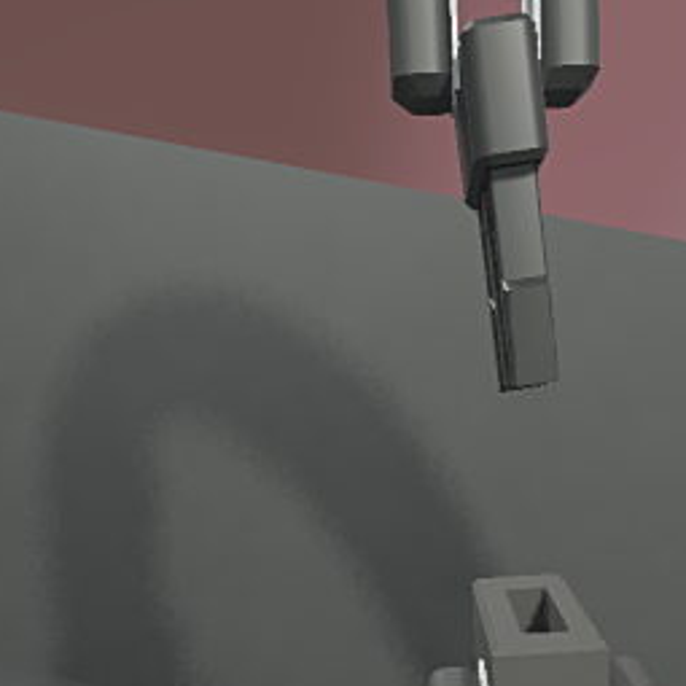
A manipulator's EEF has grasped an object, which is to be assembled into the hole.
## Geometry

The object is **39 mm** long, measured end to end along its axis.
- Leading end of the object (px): [527, 387]
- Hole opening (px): [534, 609]
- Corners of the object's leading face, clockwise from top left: [499, 393], [513, 387], [560, 380], [539, 386]
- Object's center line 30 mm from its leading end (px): [498, 137]
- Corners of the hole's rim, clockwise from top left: [504, 590], [545, 587], [570, 631], [522, 634]

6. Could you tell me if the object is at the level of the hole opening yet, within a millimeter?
No
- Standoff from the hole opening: 29 mm
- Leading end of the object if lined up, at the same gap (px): [528, 388]
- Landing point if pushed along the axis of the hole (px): [533, 603]
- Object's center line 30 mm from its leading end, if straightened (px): [520, 132]

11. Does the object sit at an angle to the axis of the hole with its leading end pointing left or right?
Right

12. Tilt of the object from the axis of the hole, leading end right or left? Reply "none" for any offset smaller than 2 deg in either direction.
Right

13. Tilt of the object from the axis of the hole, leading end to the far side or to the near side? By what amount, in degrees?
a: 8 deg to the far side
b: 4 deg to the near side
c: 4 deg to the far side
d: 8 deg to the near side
b

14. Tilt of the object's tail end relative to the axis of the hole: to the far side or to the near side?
Far side

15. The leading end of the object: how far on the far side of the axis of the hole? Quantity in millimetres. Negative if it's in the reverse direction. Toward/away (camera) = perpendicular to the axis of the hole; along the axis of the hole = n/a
4

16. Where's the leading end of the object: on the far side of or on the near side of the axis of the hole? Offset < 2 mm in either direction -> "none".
Far side
